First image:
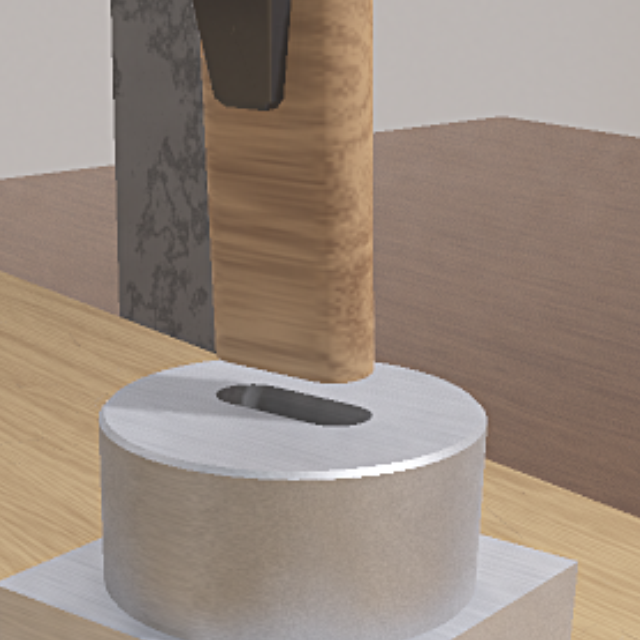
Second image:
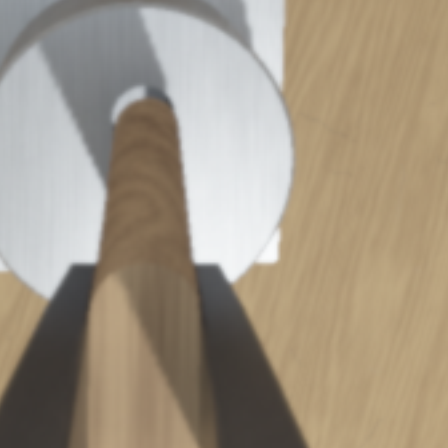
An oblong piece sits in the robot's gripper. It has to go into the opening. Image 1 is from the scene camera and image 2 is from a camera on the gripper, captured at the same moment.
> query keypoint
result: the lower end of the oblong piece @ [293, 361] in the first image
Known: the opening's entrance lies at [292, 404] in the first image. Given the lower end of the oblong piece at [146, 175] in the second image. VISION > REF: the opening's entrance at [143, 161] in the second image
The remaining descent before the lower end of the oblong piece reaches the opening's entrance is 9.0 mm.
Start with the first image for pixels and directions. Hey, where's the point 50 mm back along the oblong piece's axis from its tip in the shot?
[286, 108]

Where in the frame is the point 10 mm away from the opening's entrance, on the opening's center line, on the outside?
[293, 356]

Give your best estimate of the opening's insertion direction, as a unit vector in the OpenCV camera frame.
[0.02, 0.91, 0.42]

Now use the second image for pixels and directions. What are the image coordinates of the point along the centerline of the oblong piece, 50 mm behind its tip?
[145, 297]

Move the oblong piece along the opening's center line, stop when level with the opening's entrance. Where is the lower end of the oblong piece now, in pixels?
[144, 160]

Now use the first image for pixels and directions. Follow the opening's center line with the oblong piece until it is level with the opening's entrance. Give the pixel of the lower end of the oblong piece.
[292, 404]

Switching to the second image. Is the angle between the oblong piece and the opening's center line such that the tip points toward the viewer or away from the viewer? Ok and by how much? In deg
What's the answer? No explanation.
away, 1°

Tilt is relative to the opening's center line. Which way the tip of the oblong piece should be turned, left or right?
It should be turned to the left.

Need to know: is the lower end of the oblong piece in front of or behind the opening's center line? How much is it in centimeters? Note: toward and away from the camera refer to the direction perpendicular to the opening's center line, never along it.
in front, 0.01 cm

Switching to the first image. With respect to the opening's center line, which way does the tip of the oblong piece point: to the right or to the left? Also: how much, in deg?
right, 2°
